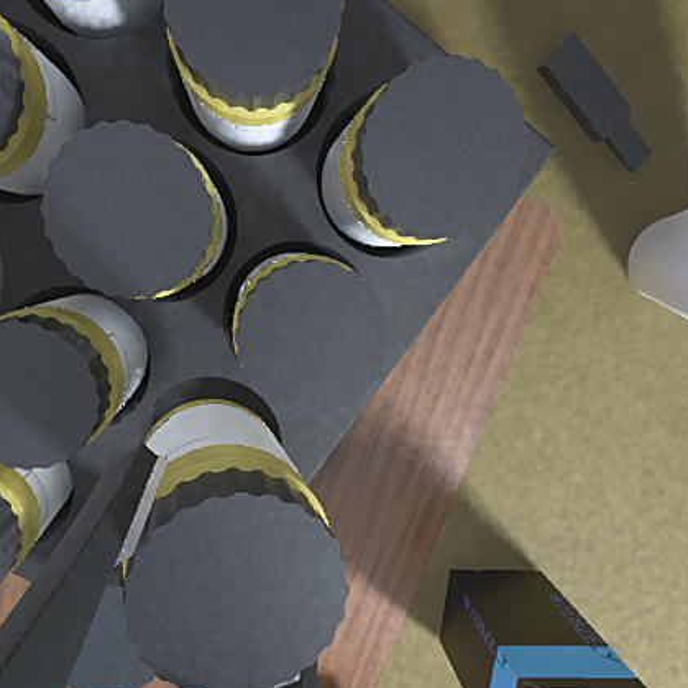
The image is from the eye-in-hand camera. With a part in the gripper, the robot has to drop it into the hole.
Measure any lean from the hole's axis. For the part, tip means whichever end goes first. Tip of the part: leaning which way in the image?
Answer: Left
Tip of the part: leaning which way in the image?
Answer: Left
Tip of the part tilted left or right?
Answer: Left
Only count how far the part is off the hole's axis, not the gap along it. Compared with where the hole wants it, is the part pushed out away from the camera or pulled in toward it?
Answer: Pulled in
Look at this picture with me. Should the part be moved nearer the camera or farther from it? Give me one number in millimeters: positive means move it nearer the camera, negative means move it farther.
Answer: -4.2 mm
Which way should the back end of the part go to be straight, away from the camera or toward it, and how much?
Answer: Away from the camera, 5 degrees.
